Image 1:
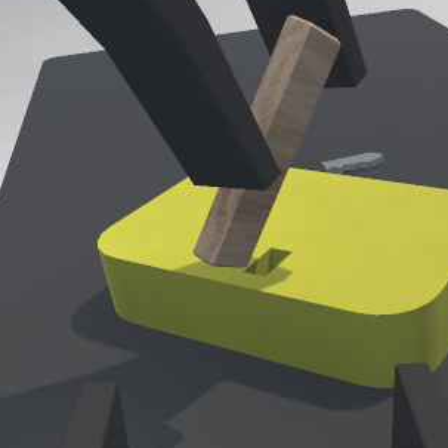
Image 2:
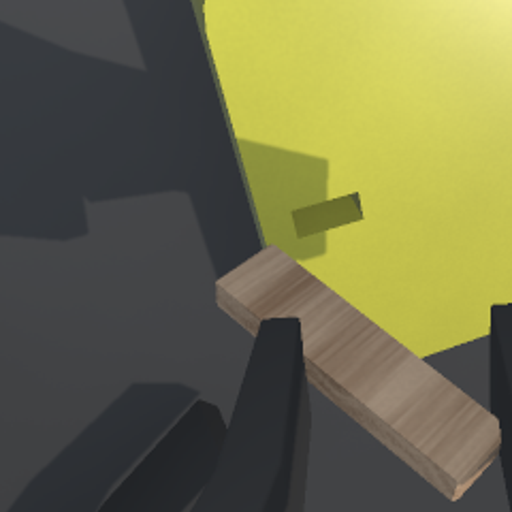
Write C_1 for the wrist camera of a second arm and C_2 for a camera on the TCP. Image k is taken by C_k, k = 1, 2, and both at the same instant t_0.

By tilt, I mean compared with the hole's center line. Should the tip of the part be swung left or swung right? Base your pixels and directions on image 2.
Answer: It should be swung right.
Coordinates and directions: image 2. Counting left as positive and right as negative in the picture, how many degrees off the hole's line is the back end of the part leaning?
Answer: -26.0°
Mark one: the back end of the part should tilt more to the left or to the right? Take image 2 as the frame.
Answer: left
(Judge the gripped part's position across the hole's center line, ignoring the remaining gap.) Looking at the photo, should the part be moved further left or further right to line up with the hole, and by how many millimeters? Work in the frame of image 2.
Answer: Further right, 16.0 mm
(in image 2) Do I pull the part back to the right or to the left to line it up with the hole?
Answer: right
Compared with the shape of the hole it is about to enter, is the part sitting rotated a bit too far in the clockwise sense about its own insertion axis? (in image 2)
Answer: Yes
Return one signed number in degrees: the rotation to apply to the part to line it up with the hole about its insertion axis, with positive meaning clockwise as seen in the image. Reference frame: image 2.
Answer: -6.3
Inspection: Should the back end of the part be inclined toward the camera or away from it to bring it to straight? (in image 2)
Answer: The back end should be inclined 21.8° toward the camera.
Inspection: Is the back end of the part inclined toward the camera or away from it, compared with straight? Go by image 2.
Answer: The back end is inclined 21.8° away from the camera.
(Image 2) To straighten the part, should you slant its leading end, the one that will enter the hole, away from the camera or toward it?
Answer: away
